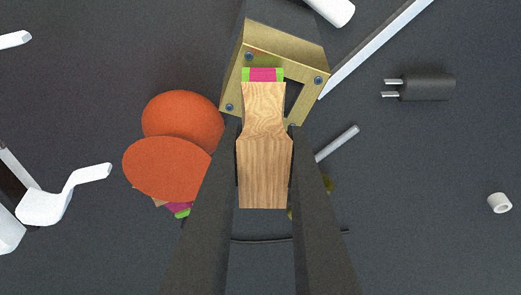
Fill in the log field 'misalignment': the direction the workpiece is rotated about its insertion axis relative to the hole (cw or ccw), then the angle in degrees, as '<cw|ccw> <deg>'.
ccw 20.0
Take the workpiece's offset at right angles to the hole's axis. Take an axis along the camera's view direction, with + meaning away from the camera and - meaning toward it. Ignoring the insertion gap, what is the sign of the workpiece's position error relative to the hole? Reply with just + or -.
-
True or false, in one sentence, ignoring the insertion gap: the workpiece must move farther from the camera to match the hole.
True, it must move farther from the camera.
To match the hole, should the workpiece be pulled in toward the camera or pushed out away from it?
Pushed out
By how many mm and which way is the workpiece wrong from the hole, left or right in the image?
7 mm left
